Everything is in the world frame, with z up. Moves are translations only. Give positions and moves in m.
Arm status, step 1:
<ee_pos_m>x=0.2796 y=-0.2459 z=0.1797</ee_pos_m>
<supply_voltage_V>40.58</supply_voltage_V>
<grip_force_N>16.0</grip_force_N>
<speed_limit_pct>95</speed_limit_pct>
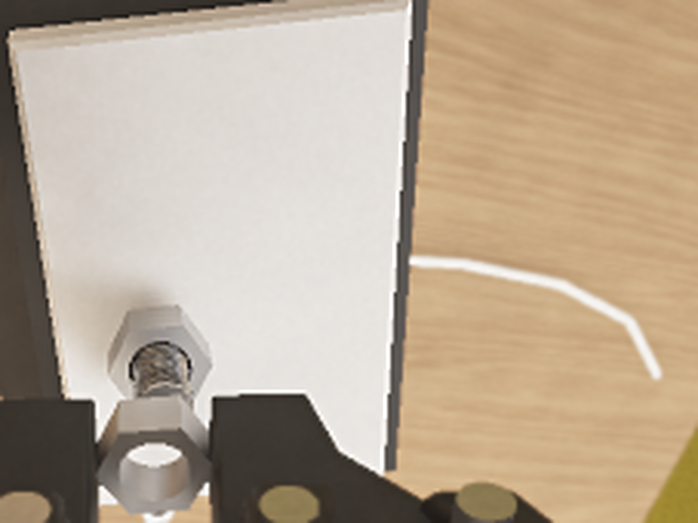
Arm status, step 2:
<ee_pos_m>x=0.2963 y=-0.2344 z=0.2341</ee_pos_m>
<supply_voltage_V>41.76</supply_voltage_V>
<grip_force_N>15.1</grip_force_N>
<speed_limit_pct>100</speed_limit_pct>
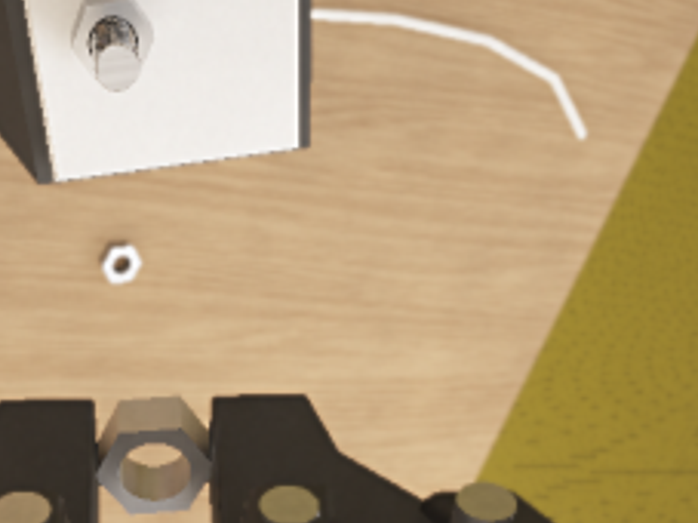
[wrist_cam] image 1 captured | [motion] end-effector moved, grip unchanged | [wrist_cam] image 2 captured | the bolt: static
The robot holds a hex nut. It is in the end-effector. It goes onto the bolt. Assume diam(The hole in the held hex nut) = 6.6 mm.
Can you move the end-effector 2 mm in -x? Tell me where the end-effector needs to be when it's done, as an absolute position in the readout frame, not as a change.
x=0.2943 y=-0.2344 z=0.2341
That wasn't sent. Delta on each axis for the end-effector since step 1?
x=0.0167 y=0.0115 z=0.0544
